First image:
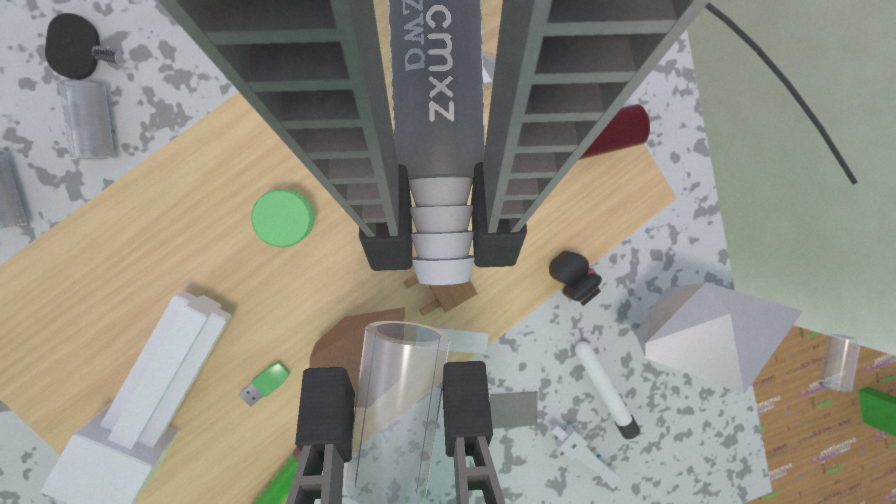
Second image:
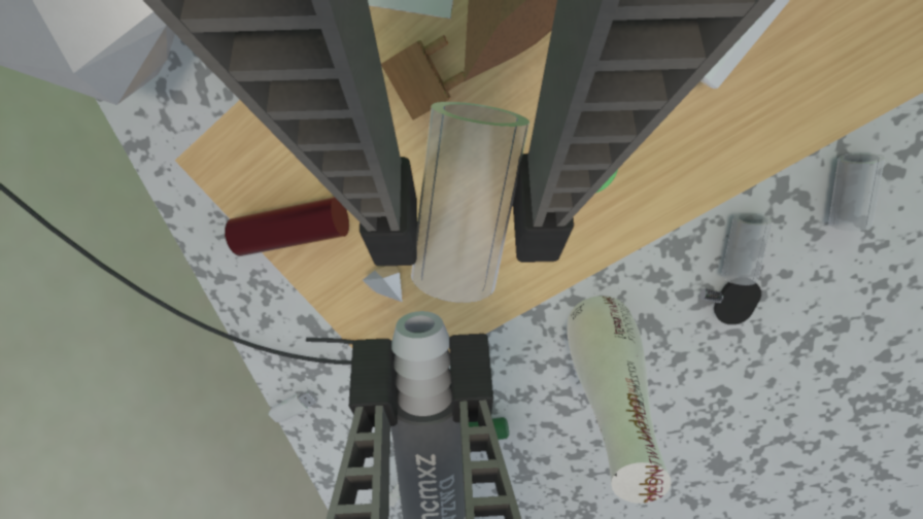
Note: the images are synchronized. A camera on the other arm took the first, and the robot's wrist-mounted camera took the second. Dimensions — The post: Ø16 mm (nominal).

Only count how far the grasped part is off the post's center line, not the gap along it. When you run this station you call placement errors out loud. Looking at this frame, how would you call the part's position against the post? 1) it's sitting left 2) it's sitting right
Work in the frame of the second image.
2
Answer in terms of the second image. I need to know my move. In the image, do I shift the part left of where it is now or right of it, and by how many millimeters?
Left of it, 9 mm
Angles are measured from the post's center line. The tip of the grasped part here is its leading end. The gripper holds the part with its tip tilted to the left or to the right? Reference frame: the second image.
The tip is tilted to the left.
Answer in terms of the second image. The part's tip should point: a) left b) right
b
